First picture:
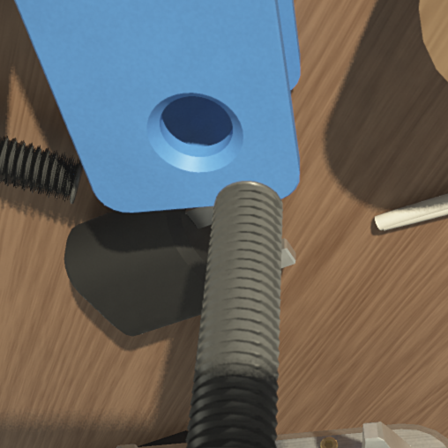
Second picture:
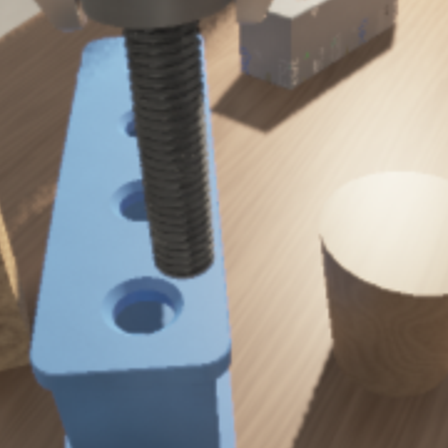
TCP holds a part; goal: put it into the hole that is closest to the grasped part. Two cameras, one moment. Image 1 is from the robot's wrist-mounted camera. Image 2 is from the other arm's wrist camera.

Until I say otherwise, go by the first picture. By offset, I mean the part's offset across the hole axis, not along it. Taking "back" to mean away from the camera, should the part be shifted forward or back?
forward
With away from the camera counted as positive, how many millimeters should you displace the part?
-1.5 mm
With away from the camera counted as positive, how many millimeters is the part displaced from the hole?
1.5 mm
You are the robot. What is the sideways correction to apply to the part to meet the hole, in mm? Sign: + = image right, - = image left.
-10.6 mm
